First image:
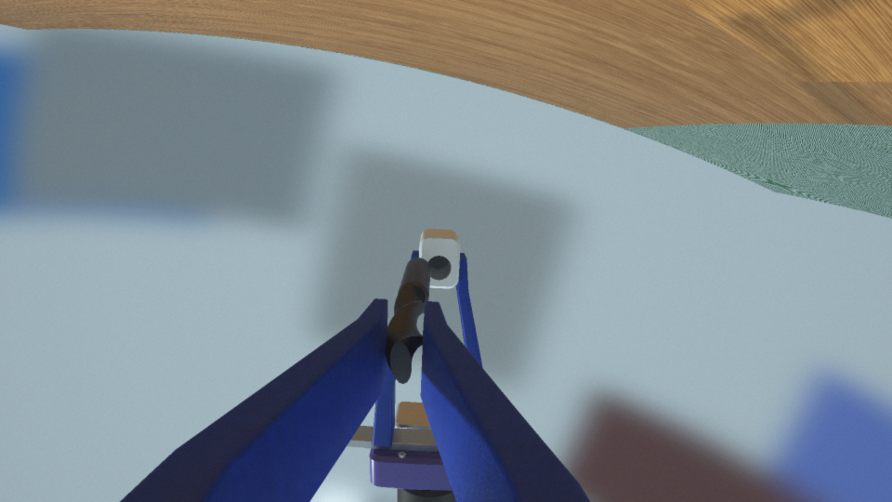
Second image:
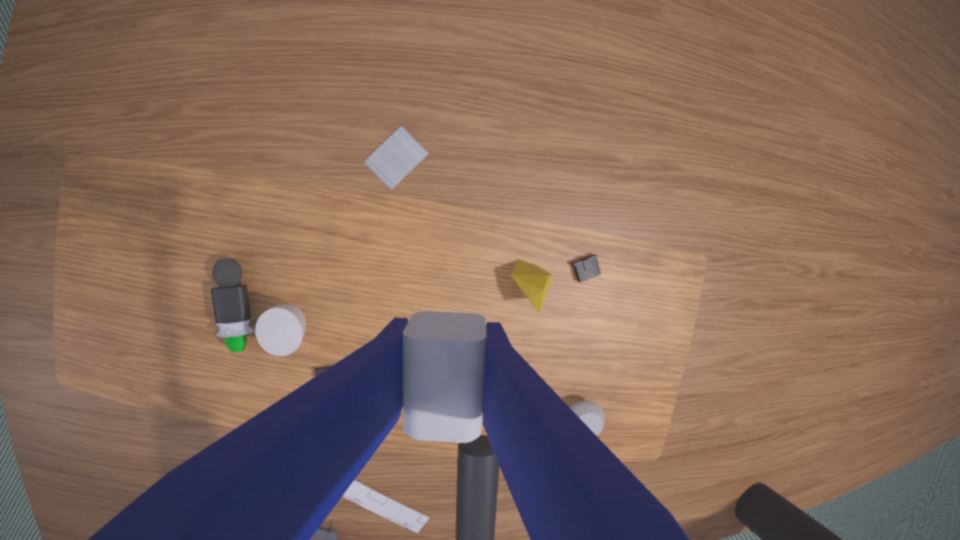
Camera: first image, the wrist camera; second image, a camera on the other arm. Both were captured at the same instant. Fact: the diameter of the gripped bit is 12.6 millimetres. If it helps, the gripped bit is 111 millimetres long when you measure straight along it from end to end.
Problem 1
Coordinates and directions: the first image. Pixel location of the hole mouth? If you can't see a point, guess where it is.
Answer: (438, 268)

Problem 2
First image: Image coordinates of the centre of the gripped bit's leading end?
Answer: (418, 269)

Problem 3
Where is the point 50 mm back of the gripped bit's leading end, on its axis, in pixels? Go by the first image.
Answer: (413, 297)

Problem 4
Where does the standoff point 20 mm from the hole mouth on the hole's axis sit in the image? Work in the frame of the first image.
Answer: (439, 276)

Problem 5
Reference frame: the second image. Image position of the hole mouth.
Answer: (443, 424)

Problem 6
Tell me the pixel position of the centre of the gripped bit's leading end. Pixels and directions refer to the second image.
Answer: (479, 442)

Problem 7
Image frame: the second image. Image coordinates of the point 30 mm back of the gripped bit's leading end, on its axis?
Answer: (475, 522)

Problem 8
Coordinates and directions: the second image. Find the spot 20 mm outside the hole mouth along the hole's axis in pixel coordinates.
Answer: (442, 481)

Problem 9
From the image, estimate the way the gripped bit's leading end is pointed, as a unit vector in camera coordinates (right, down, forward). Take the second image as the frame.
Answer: [0.04, -0.99, -0.15]

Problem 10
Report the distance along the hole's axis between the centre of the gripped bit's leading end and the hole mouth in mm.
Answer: 5.3 mm

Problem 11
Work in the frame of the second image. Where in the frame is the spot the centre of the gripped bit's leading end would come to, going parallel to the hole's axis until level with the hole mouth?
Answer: (480, 426)

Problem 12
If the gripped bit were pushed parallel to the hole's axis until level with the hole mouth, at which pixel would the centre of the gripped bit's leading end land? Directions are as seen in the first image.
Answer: (418, 267)
